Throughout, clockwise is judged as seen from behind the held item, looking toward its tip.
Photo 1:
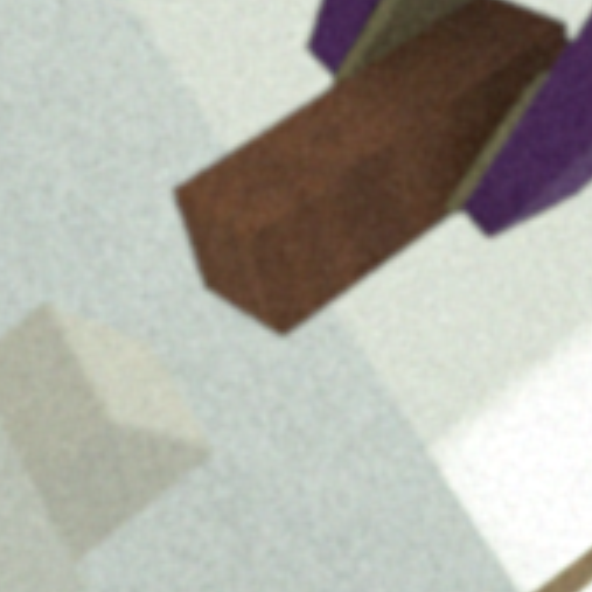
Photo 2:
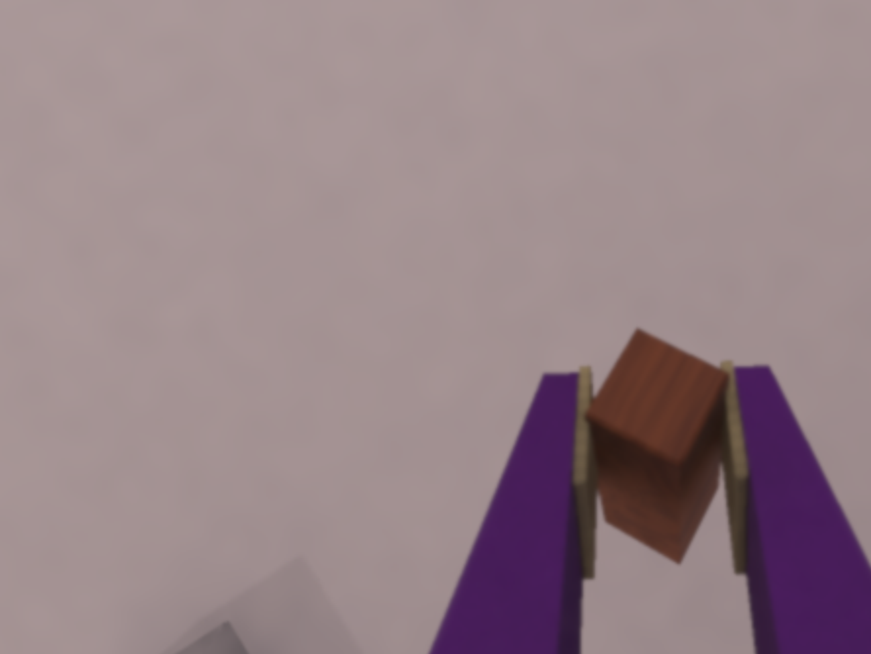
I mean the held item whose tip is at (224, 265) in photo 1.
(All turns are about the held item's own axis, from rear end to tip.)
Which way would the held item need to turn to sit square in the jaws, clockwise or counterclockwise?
Counterclockwise
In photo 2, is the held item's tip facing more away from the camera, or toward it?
Away
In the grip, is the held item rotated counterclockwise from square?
No
